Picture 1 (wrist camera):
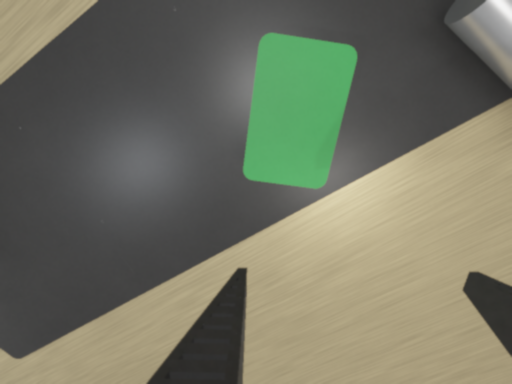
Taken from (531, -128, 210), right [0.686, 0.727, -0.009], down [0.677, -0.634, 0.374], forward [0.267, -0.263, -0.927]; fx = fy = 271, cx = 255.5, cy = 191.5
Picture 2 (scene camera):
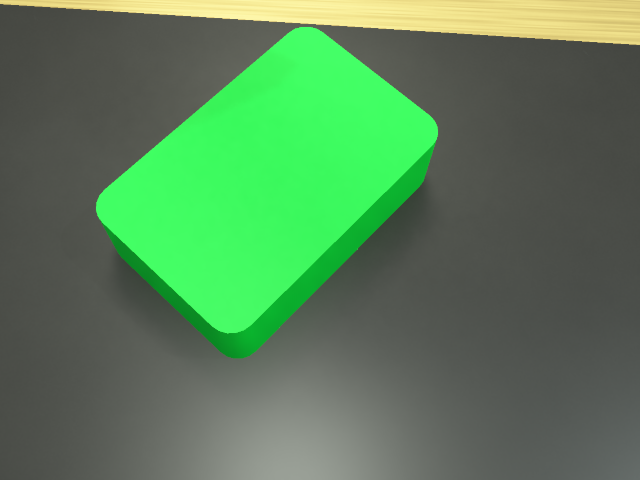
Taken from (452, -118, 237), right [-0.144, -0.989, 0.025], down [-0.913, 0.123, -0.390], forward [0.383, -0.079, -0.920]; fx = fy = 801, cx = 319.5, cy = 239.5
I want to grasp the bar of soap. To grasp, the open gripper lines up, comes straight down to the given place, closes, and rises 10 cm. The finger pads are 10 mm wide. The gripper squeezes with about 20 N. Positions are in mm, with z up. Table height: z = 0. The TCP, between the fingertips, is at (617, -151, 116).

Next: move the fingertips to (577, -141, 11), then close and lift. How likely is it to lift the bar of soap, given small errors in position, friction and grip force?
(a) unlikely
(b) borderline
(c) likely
c

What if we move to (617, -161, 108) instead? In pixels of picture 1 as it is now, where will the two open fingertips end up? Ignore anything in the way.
(231, 278) and (431, 281)

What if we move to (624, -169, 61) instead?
(238, 242) and (383, 244)

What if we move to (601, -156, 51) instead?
(228, 199) and (374, 201)

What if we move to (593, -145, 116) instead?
(216, 233) and (450, 236)
